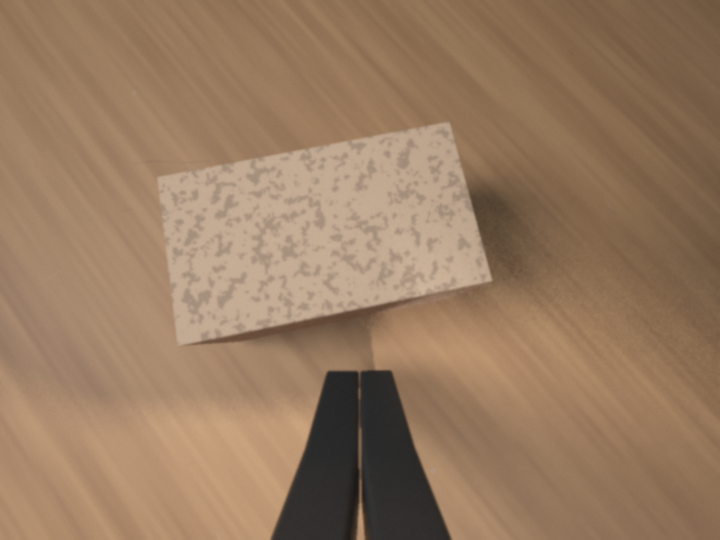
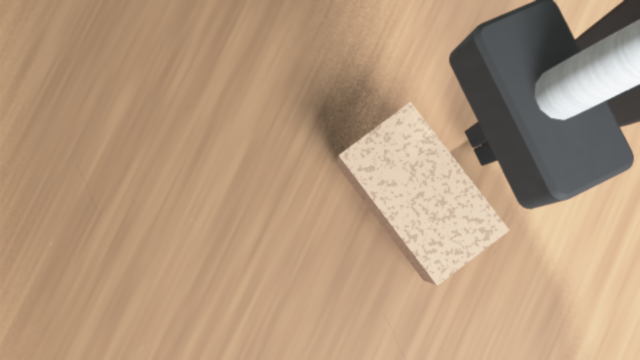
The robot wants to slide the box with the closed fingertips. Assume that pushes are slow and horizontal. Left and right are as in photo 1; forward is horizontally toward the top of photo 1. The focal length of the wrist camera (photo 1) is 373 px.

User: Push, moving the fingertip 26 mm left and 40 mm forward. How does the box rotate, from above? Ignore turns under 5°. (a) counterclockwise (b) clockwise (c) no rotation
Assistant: b

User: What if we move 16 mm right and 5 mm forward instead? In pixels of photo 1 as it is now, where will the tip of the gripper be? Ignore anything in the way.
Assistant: (420, 373)

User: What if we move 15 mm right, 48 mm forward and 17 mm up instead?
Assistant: (421, 198)
